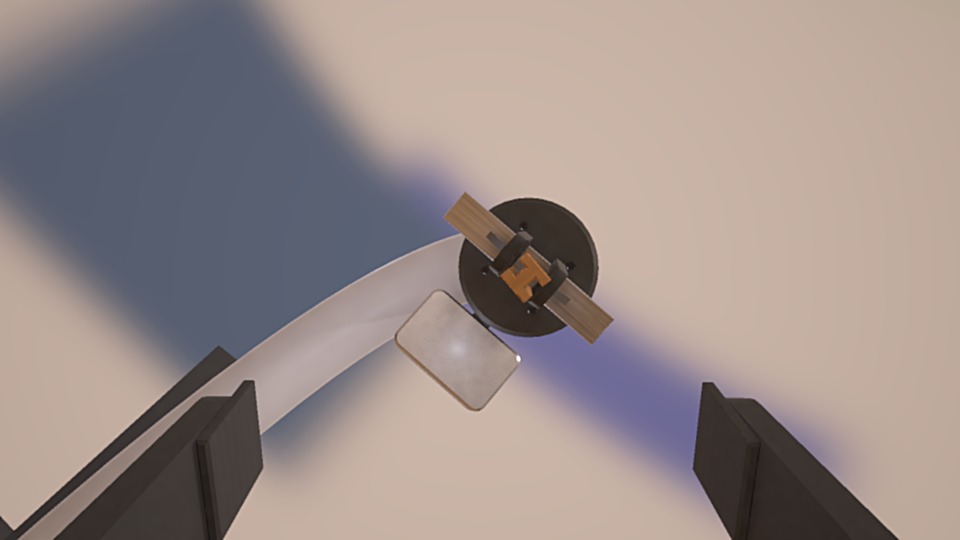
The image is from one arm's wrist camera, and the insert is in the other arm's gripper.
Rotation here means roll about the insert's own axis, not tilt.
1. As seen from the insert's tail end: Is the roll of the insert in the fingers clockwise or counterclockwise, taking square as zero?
counterclockwise
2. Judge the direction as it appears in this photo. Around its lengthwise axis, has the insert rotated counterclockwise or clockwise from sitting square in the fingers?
clockwise
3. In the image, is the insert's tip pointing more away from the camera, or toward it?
toward
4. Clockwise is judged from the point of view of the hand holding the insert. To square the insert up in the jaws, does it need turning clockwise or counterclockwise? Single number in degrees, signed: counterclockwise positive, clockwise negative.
-9
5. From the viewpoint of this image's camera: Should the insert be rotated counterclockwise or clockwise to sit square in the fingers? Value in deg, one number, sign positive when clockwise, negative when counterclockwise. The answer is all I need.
-9
